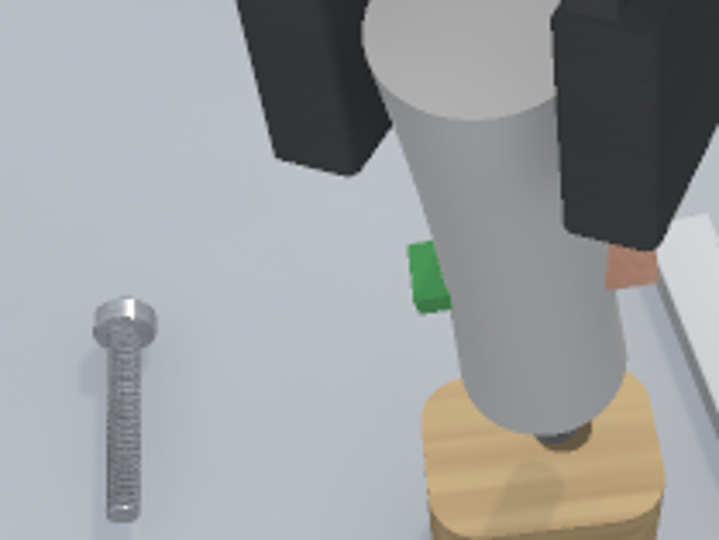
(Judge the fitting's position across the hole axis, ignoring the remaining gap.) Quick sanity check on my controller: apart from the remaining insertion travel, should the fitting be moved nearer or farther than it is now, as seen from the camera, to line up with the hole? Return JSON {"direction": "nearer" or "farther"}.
{"direction": "farther"}
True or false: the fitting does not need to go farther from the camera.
False
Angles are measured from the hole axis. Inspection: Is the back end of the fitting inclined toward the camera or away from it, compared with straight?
The back end is inclined 8° toward the camera.
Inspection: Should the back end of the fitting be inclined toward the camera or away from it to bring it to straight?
The back end should be inclined 8° away from the camera.
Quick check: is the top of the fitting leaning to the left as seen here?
Yes.
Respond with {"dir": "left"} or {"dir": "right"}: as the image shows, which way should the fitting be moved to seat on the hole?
{"dir": "right"}
